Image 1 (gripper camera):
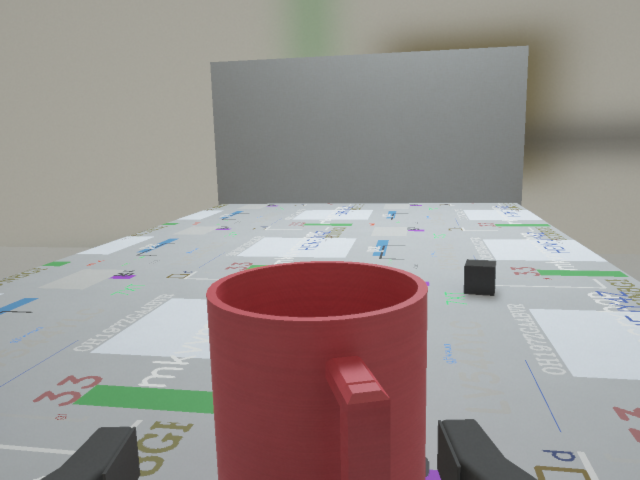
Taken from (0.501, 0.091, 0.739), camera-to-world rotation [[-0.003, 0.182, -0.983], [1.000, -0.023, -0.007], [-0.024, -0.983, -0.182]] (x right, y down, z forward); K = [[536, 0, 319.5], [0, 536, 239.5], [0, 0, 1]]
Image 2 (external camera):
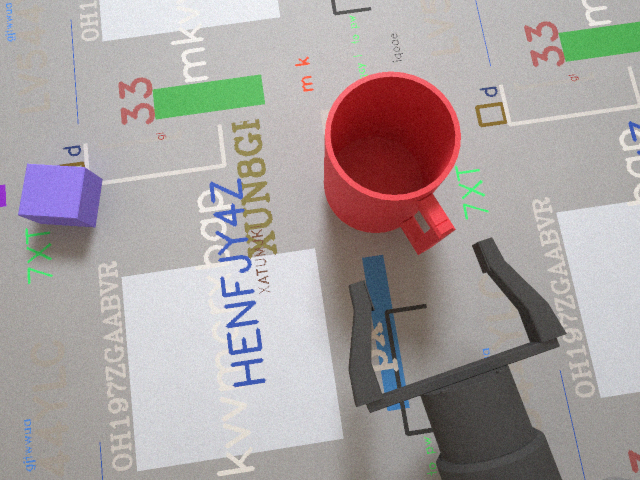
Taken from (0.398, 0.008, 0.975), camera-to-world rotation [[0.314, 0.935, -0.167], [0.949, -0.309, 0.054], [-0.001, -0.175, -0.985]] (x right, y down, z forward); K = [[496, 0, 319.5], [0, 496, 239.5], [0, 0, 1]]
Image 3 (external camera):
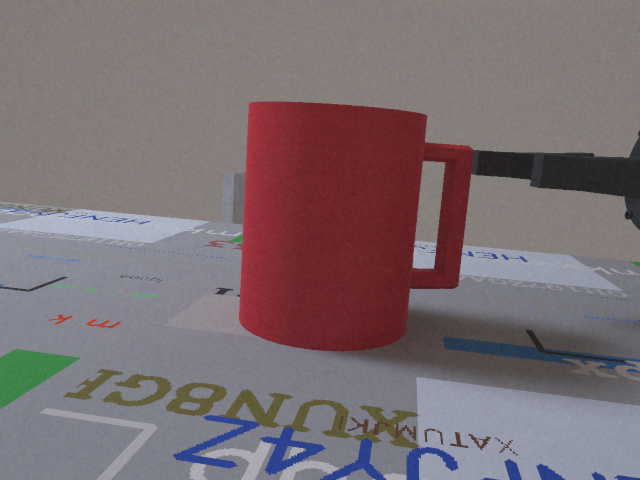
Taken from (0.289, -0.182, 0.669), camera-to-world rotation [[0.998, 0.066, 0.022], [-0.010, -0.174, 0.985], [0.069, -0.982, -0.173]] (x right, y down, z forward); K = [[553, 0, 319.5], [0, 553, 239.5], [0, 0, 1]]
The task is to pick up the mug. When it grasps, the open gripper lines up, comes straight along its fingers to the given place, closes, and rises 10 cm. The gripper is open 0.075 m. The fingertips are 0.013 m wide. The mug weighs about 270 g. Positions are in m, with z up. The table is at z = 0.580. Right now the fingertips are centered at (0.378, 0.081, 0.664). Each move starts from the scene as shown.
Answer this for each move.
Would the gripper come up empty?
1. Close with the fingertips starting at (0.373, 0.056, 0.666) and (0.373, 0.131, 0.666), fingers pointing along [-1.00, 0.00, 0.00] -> Yes.
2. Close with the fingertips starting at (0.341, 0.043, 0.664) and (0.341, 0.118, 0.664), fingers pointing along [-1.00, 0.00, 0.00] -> No.
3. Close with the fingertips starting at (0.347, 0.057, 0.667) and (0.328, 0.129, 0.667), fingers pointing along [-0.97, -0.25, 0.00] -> No.
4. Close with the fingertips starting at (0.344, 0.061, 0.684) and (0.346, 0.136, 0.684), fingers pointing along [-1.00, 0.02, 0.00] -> Yes.
